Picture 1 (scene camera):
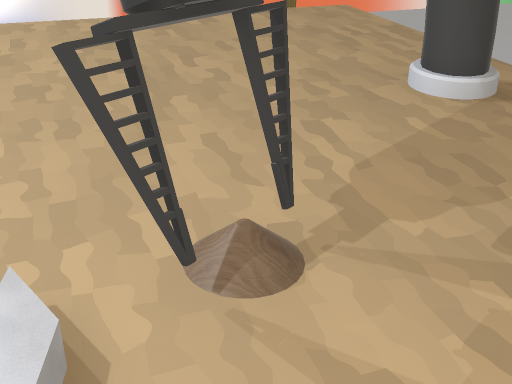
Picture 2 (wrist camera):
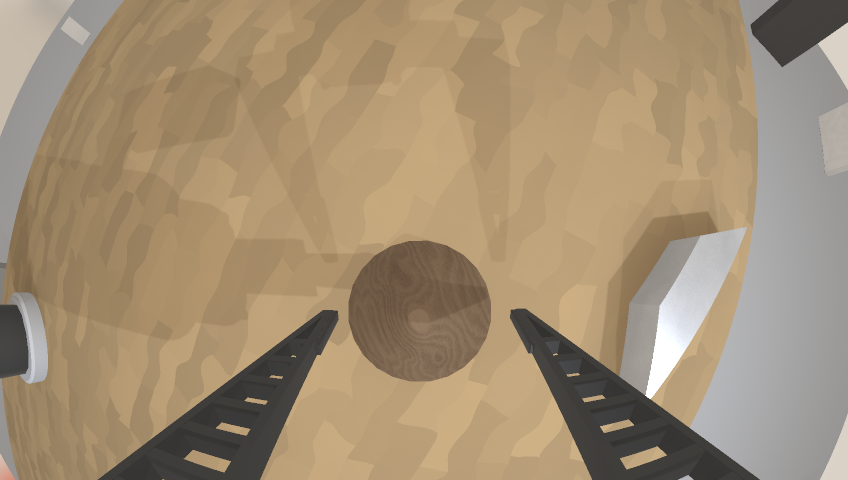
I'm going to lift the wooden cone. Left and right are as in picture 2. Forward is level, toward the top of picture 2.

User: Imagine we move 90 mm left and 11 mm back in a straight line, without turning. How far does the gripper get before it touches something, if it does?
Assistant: About 28 mm
